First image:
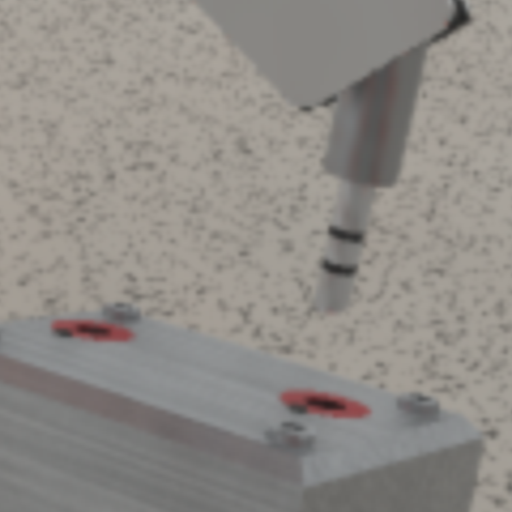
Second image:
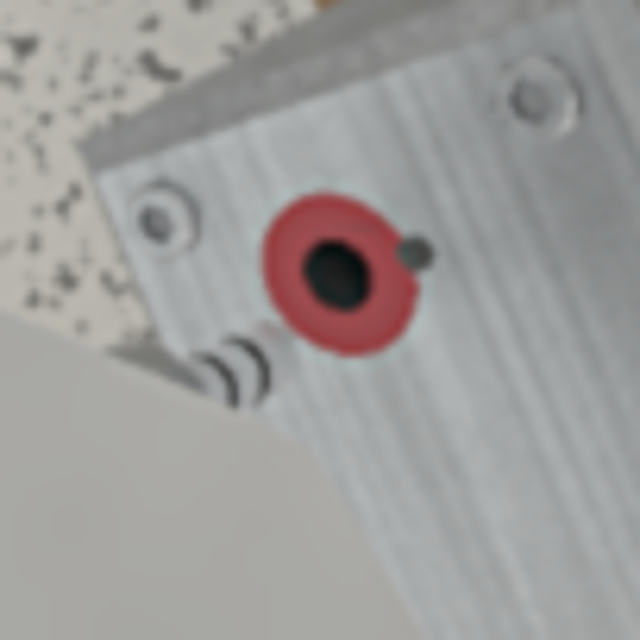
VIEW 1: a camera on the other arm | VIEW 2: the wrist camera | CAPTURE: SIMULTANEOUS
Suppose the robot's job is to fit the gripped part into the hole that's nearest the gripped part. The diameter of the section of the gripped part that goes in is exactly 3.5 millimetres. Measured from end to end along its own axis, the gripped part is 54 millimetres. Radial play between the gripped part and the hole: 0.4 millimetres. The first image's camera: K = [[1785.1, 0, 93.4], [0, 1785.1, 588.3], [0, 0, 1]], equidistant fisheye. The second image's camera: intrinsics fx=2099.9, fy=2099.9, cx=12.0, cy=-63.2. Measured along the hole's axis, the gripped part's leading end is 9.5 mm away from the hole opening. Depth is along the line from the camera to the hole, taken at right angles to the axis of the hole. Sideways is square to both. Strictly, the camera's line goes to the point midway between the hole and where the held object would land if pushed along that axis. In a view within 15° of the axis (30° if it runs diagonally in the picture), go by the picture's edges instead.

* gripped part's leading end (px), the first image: x=329, y=309
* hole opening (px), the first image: x=324, y=404
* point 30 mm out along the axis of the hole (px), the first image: x=374, y=105
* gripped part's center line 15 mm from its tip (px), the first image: x=362, y=164
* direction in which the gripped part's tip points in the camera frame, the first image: [-0.16, 0.86, 0.49]
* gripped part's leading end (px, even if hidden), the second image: x=272, y=353
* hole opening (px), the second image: x=338, y=275
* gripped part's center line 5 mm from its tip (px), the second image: x=229, y=377
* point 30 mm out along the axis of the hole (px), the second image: x=37, y=511
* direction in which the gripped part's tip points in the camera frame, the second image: [0.52, -0.05, 0.86]
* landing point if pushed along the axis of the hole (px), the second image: x=352, y=289
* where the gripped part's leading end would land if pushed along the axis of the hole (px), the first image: x=314, y=402
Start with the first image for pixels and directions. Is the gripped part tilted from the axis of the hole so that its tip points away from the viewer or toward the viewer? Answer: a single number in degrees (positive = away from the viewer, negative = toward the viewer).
8
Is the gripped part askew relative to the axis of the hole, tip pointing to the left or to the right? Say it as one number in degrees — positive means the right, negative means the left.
-3
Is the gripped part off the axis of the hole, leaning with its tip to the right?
no
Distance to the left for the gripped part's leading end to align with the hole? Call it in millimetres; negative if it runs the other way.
-1.1
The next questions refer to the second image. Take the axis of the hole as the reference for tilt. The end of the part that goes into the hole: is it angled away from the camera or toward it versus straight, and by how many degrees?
Away from the camera, 7°
